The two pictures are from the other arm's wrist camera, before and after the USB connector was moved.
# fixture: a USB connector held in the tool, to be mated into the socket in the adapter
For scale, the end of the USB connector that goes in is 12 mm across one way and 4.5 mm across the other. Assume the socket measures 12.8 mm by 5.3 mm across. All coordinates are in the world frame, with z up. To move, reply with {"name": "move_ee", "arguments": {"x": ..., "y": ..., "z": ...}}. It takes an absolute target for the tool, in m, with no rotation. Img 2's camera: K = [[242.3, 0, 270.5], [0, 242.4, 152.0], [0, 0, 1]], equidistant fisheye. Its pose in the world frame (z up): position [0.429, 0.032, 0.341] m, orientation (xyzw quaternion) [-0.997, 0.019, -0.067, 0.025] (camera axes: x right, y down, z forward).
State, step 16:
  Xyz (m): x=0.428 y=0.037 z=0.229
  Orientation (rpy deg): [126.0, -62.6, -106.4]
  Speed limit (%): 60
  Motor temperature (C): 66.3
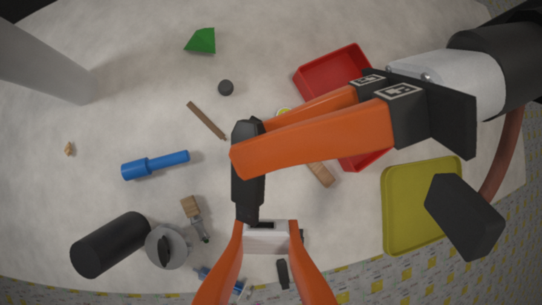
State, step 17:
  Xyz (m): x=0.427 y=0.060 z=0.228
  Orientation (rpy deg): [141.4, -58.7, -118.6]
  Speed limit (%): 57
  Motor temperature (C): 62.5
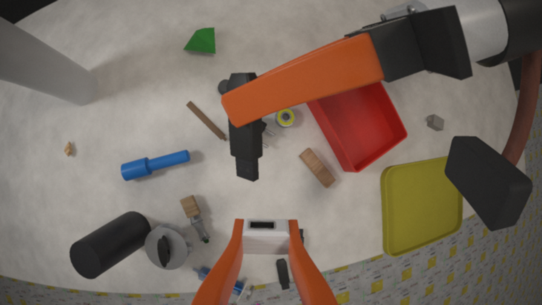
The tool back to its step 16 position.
{"name": "move_ee", "arguments": {"x": 0.428, "y": 0.037, "z": 0.229}}
